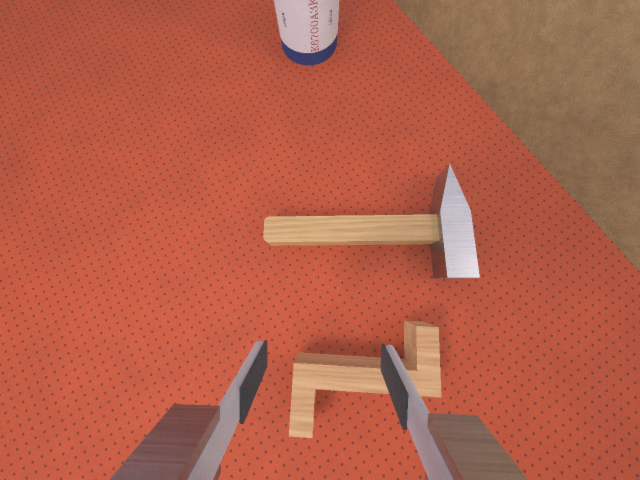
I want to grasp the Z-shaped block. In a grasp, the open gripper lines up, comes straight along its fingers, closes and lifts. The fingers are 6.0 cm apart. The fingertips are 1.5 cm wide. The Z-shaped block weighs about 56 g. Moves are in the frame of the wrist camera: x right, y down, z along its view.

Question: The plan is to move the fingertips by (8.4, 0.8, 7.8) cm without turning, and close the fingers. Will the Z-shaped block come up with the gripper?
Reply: Yes.

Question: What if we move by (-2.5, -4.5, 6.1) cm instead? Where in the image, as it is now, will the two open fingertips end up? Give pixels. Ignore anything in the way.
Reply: (252, 259) and (328, 261)

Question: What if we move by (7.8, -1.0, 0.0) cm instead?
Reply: (414, 334) and (529, 337)
